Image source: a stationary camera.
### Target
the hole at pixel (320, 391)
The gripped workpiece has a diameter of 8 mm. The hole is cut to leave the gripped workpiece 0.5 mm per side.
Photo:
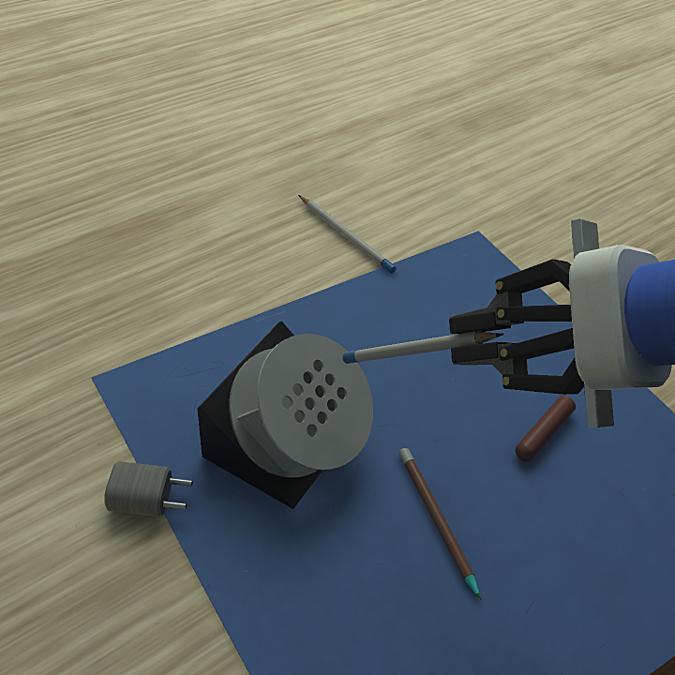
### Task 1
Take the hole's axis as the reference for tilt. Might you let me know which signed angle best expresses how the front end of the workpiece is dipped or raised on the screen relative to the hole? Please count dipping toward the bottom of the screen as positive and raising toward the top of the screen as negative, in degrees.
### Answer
-8.8°

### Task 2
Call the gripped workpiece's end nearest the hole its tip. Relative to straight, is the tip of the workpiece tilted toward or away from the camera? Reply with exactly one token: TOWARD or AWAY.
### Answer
AWAY

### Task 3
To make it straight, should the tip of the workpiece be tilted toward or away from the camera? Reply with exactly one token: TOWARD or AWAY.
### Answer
TOWARD

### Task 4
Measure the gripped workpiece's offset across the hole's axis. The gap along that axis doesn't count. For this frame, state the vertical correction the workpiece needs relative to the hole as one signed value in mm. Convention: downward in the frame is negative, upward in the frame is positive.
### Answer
-14.6 mm
